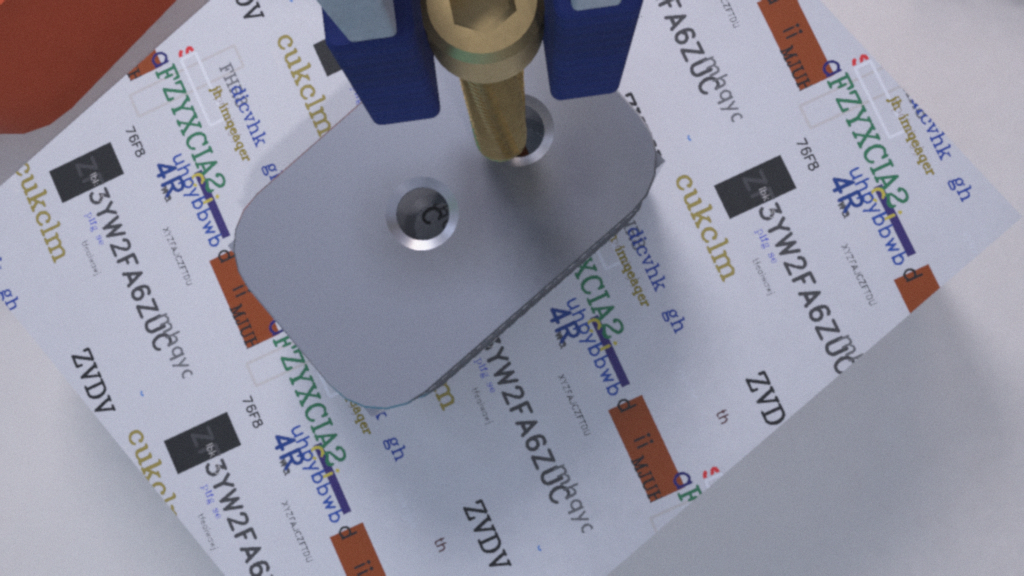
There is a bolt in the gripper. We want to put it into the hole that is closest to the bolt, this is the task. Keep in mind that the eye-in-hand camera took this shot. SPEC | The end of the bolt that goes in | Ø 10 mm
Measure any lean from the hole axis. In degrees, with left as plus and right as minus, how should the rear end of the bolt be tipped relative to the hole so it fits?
+2°
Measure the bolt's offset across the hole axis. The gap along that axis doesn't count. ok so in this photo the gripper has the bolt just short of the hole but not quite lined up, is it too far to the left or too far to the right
too far to the left
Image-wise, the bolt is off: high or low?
Low
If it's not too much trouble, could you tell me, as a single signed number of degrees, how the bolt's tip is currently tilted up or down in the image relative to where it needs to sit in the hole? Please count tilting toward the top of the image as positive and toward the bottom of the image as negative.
-3°
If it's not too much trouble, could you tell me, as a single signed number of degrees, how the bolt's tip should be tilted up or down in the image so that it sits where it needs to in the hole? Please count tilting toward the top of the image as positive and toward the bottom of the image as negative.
+3°
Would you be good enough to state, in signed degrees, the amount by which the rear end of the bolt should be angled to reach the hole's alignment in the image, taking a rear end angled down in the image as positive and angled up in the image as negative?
+3°
